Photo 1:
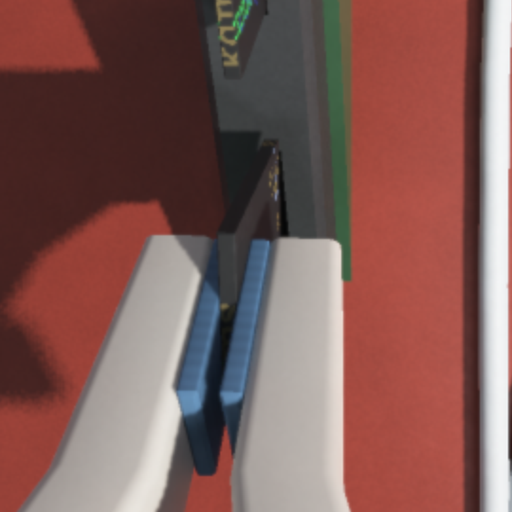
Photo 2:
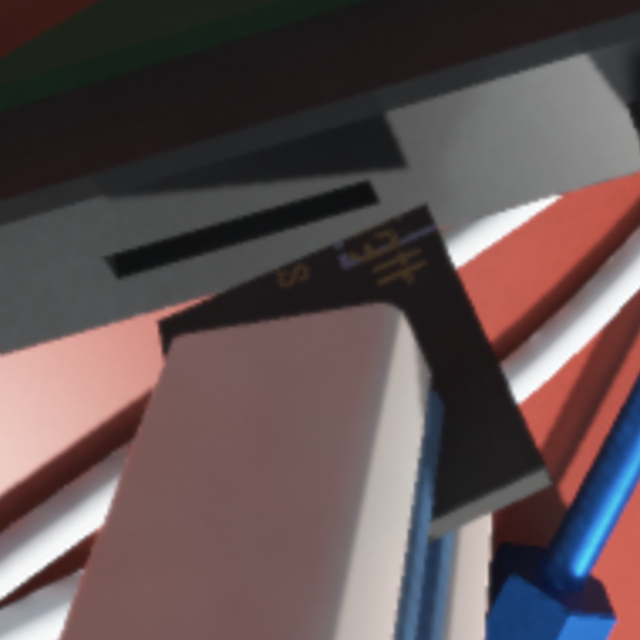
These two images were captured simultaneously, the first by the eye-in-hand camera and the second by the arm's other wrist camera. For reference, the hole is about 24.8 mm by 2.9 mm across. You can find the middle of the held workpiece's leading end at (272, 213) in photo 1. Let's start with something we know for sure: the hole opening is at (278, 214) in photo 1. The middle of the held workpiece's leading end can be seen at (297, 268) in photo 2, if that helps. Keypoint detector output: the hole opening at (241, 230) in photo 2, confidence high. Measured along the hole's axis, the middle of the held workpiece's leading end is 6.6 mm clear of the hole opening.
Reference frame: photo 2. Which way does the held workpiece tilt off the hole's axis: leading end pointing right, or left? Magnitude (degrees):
left, 13 deg

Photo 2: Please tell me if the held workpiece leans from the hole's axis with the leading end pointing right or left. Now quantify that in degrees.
left, 13 deg

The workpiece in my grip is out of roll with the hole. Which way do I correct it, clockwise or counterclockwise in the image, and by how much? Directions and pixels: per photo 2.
Counterclockwise, by 2°.

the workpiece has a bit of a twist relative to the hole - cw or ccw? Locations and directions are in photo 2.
cw

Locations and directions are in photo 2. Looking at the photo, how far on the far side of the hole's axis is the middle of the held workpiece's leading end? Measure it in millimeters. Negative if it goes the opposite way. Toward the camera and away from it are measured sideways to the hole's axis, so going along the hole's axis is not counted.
-2.0

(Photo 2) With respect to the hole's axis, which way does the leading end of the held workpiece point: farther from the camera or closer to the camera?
farther

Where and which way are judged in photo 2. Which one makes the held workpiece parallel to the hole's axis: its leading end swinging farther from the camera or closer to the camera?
closer
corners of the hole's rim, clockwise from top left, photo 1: (262, 151), (281, 151), (292, 271), (275, 271)
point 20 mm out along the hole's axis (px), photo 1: (259, 303)
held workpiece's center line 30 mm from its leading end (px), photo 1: (232, 319)
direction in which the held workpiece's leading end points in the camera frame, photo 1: [0.03, -0.27, 0.96]
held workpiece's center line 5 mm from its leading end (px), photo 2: (308, 304)
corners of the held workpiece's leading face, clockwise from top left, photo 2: (156, 319), (425, 201), (433, 219), (166, 336)
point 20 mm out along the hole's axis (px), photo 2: (219, 402)
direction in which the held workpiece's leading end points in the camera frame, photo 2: [-0.34, -0.49, 0.80]
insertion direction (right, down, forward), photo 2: [-0.11, -0.58, 0.81]
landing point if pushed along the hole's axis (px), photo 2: (301, 217)
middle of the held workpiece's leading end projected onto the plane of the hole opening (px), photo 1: (278, 187)

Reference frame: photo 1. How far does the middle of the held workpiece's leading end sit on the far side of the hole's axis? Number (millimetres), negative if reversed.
-5.3

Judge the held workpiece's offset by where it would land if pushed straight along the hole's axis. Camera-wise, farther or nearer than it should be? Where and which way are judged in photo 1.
Nearer
